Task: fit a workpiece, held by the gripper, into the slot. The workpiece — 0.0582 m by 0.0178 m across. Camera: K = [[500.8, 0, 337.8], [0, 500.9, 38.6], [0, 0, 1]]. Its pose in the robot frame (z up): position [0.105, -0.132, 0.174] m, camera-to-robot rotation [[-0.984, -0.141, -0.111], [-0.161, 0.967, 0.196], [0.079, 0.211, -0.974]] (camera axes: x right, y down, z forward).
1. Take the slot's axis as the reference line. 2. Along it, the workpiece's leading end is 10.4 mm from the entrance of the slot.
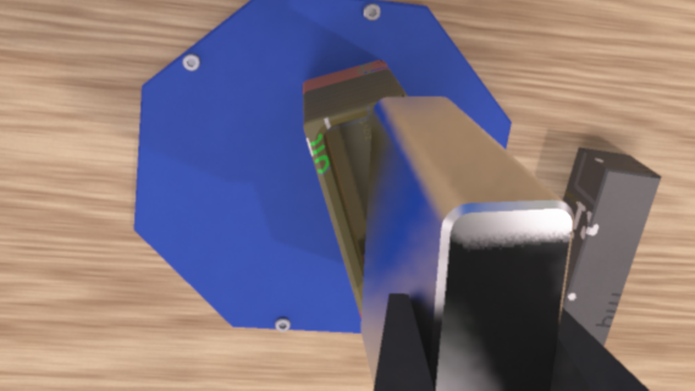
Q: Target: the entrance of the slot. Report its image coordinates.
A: [389, 231]
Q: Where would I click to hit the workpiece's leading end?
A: [405, 222]
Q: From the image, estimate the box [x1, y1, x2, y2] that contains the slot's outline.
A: [319, 110, 451, 339]
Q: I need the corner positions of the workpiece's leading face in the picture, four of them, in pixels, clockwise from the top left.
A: [376, 99], [450, 99], [431, 331], [363, 336]
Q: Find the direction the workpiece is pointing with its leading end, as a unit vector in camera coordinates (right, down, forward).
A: [-0.13, -0.20, 0.97]
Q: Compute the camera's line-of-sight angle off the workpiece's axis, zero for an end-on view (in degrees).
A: 35 degrees
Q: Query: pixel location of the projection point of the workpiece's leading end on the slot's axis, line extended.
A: [397, 258]
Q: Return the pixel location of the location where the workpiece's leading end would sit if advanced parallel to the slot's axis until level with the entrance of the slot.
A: [396, 197]
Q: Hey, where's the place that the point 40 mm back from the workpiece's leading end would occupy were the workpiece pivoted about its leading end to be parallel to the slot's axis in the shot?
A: [464, 381]
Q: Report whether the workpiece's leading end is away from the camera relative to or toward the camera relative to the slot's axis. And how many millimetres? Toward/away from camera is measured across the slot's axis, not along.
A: toward, 8.0 mm
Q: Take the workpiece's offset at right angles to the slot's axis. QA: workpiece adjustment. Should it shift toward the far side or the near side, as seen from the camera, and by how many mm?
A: Far side, 8.0 mm
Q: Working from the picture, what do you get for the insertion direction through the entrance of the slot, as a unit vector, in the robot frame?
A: [0.00, 0.00, -1.00]
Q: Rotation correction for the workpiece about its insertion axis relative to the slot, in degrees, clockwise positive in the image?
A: -17
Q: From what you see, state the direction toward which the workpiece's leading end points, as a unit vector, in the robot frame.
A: [0.05, 0.02, -1.00]
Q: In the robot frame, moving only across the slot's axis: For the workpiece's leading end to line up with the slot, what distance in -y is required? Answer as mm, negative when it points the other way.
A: -9.0
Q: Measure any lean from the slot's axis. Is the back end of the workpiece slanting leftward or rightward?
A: It slants rightward.
